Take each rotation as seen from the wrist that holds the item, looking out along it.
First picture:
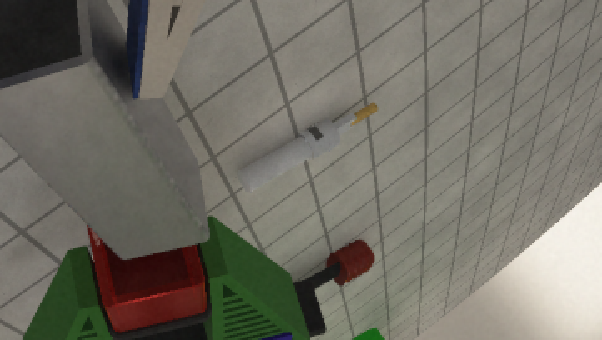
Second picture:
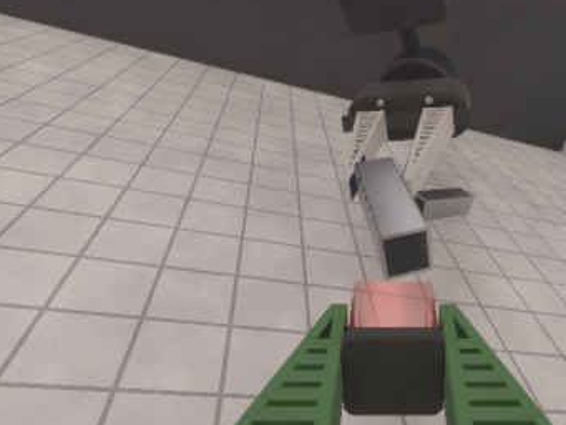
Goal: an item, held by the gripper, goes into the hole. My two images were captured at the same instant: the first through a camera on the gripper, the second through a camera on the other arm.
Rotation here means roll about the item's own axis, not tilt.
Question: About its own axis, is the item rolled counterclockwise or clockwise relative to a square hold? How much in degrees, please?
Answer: 0°

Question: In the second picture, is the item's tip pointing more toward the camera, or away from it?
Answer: toward

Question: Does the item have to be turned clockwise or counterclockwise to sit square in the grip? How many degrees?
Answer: 0°
